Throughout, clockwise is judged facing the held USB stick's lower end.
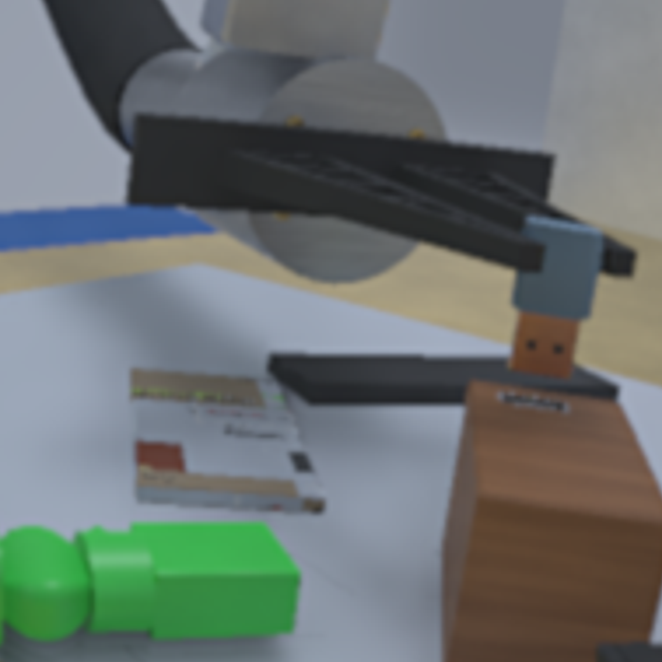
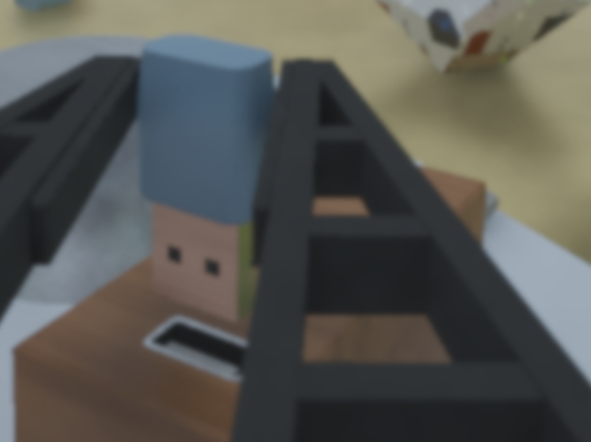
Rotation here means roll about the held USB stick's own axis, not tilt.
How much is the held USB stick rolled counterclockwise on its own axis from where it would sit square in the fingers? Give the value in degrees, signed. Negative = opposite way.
29.7
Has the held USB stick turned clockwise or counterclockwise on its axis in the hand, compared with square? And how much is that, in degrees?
Counterclockwise, 29.7°
